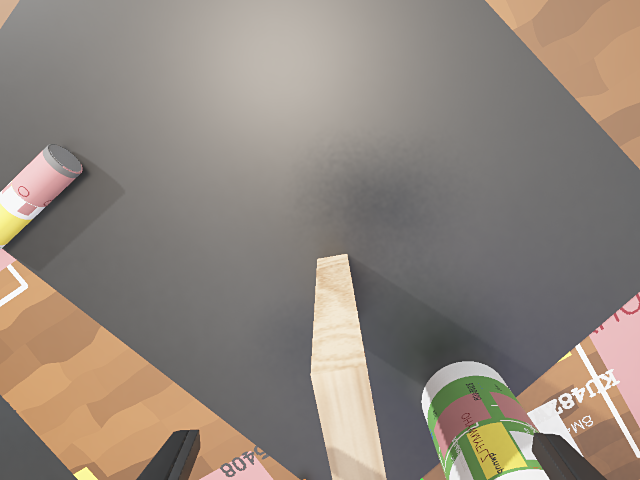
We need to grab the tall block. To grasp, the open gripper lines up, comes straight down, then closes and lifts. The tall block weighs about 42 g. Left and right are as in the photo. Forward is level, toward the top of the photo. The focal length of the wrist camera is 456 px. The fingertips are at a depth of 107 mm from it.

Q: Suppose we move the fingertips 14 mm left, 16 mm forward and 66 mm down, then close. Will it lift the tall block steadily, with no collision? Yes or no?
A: No

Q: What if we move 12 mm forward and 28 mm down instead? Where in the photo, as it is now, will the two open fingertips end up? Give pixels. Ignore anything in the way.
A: (223, 337) and (493, 339)

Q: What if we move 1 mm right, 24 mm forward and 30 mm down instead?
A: (226, 296) and (499, 298)

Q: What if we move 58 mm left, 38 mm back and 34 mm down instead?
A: (59, 466) and (294, 468)

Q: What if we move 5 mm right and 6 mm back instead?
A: (223, 459) and (550, 462)

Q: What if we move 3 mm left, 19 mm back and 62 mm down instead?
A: (239, 371) and (445, 373)
